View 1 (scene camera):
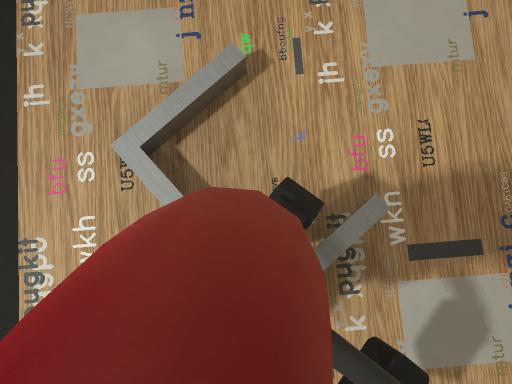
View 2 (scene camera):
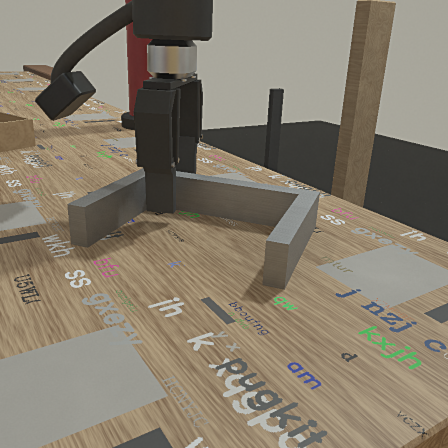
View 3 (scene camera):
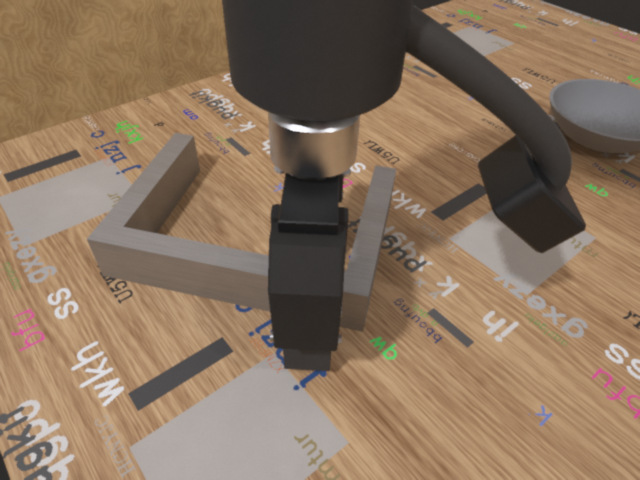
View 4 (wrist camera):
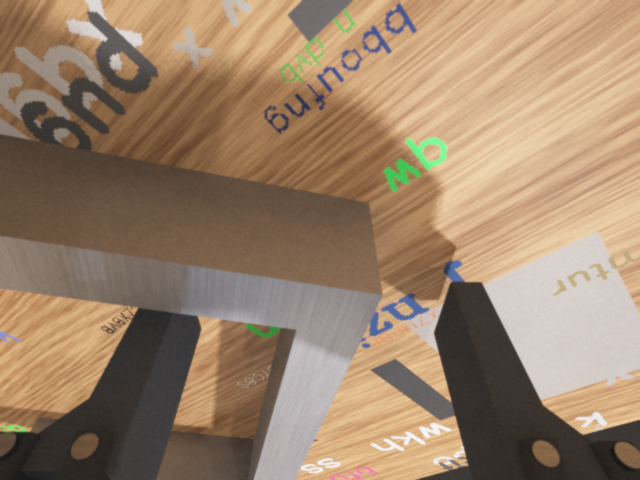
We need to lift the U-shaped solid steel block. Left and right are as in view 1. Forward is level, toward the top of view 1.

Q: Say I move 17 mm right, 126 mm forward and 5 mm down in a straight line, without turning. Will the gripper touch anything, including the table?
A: Yes
